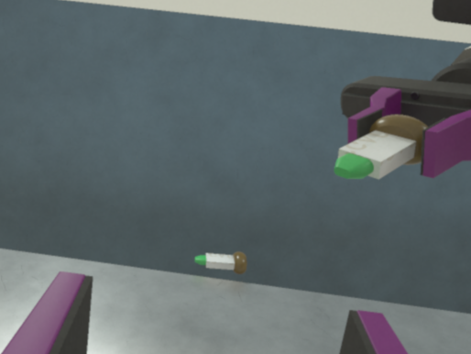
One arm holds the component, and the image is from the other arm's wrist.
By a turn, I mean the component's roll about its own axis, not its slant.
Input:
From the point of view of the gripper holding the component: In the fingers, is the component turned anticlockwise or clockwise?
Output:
anticlockwise

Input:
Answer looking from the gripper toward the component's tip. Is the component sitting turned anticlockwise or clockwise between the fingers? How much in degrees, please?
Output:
anticlockwise, 5.3 degrees

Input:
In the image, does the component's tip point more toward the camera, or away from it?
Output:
toward
